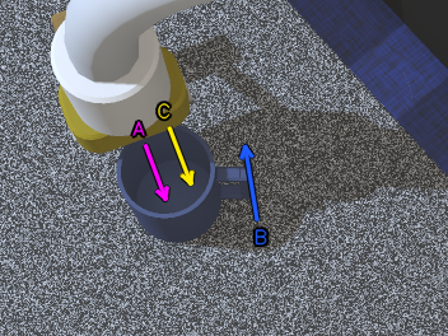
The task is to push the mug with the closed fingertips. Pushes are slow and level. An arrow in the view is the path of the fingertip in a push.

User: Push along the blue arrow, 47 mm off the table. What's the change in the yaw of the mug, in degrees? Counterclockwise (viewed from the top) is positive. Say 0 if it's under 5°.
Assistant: 37
